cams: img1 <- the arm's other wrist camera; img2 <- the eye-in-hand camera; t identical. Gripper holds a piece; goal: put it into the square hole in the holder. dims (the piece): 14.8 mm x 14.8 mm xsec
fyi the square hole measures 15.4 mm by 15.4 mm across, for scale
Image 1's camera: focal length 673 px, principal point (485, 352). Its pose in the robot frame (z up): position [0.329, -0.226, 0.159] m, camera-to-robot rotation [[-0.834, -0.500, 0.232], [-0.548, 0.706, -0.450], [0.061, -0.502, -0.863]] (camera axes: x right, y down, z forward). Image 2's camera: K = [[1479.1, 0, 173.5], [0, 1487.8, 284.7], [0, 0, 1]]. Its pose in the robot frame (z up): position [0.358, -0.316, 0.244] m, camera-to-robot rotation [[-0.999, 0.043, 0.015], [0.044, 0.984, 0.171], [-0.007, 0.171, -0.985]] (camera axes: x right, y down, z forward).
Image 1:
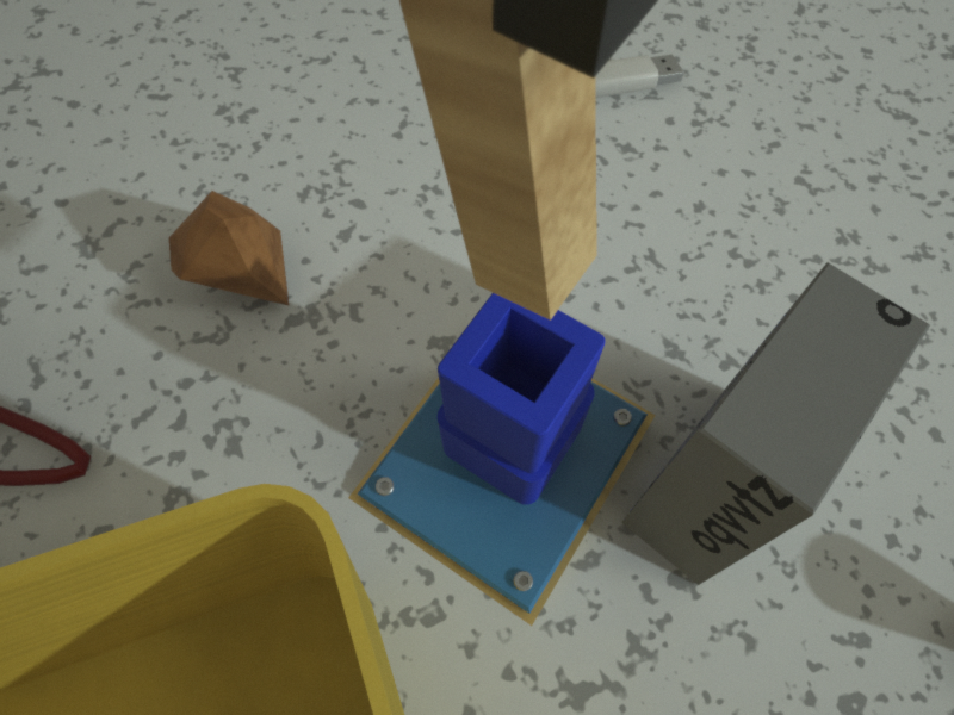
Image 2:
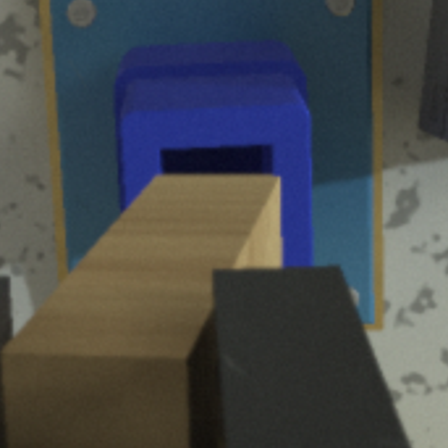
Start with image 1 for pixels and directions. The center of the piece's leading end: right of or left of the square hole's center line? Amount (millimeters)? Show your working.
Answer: Tip at (536, 270), square hole at (522, 353)
Gap along the axis ≈ 28.5 mm
Pushed straight in, it lands at (527, 343)
Its miss has a component of 3.5 px right
Scale that way ≈ 4.86 px/mm
Offset = 3.5 / 4.86 = 0.7 mm
=> Right, 0.7 mm
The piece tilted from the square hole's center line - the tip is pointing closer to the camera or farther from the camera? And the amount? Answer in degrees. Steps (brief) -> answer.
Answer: Tip at (536, 270)
30 mm back along its center line: (517, 130)
If it were straight, that would be at (551, 145)
The difference has a component of 14.3 px farther from the camera
At about 6.0 px/mm, that's 14.3 / 6.0 = 2.4 mm
Its tail end leans asin(2.4 / 30) = 5° that way, so its tip points closer to the camera
=> Closer, 5°
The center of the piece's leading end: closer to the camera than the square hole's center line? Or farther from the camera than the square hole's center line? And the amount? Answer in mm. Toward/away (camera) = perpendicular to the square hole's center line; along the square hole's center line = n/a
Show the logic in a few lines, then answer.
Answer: Image 1: tip at (536, 270), square hole at (522, 353)
Image 2: tip at (219, 236), square hole at (217, 202)
Let g be the gap along the axis, d the offset away from image 1's camera, and s the offset to the right in image 1
s ≈ 0.7 mm
In image 1 it looks 14.2 mm out along the axis: 0.42 g + 0.91 d - 0.01 s = 14.2
In image 2 it looks 4.0 mm out along the axis: 0.23 g - 0.9 d - 0.36 s = 4.0
Solving: g = 28.4 mm, d = 2.5 mm
=> Farther, 2.5 mm
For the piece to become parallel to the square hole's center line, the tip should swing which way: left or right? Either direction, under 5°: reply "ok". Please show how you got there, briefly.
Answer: Tip at (536, 270)
30 mm back along its center line: (517, 130)
If it were straight, that would be at (551, 145)
The difference has a component of 36.4 px left
At about 7.76 px/mm, that's 36.4 / 7.76 = 4.7 mm
Its tail end leans asin(4.7 / 30) = 9° that way, so its tip points right
=> Left
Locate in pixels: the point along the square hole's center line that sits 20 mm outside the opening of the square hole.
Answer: (527, 306)
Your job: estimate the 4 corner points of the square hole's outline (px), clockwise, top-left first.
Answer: (510, 307), (573, 344), (534, 402), (470, 363)
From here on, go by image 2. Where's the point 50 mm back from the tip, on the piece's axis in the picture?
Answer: (134, 380)
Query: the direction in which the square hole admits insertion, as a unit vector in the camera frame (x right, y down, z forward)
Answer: [0.00, -0.28, 0.96]
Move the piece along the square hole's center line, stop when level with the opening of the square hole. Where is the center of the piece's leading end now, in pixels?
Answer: (213, 184)
